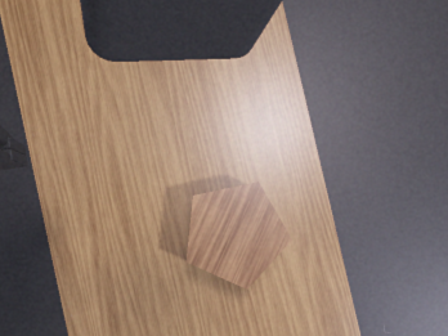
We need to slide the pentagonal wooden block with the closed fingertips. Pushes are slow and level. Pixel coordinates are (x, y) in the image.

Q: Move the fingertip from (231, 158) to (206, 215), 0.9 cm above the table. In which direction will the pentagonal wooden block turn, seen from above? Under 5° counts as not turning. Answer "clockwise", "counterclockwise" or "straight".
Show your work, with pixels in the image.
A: In the image, it goes mostly down.
The center of mass is at (235, 234).
The push's line passes left of the center of mass.
Pushing down, left of the center of mass, turns it counterclockwise.
Answer: counterclockwise
